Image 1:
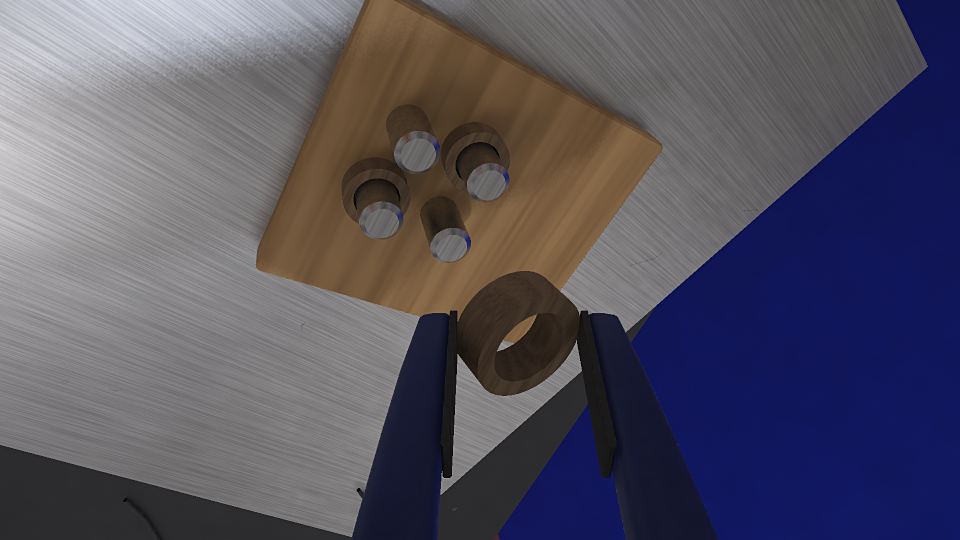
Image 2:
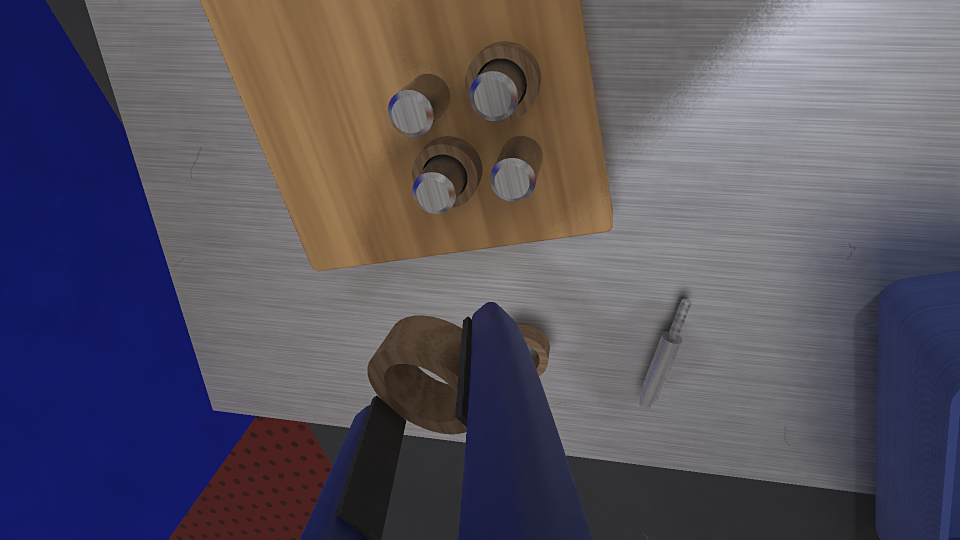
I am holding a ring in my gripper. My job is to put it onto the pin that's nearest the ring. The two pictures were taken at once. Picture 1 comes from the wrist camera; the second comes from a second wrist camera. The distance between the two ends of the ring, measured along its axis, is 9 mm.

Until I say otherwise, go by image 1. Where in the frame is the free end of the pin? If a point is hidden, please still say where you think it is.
(418,155)

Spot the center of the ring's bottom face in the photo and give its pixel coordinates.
(504,319)

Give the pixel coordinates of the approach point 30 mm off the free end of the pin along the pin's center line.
(435,203)

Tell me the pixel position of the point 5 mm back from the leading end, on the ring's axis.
(518,334)

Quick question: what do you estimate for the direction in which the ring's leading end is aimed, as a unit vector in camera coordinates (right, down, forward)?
[-0.50, -0.51, 0.70]

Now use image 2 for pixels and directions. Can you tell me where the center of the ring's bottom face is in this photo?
(442,358)

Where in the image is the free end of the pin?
(512,182)

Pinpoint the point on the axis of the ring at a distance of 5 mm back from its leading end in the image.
(432,377)

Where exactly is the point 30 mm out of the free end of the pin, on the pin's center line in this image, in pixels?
(496,223)

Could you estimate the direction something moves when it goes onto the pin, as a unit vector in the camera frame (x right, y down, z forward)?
[0.18, -0.49, 0.85]

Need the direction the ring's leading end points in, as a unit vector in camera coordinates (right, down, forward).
[0.38, -0.62, 0.69]

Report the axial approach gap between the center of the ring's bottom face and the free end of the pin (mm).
82.2 mm

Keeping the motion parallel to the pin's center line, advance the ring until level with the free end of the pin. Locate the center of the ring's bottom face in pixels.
(504,196)

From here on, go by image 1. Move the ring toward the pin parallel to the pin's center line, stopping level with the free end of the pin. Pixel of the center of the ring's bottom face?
(433,147)

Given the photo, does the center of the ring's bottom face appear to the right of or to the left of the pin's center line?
right

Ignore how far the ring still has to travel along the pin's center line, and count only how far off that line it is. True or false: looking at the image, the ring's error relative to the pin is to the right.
True

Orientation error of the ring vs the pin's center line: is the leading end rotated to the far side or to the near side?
near side

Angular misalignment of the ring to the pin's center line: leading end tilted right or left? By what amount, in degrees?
left, 16°

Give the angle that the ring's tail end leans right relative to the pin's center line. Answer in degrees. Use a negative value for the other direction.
+16
